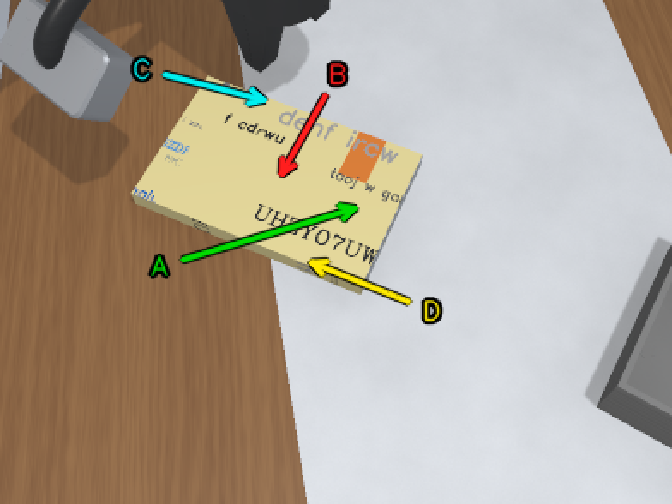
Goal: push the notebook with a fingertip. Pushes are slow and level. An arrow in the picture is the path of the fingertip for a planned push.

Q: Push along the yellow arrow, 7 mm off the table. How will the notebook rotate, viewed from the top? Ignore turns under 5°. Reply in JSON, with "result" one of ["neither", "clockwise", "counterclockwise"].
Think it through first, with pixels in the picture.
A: The push goes from [408, 301] to [311, 262].
In the picture, it goes mostly left.
The center of mass is at [279, 179].
The push's line passes below the center of mass.
Pushing left, below the center of mass, turns it clockwise.
Answer: {"result": "clockwise"}
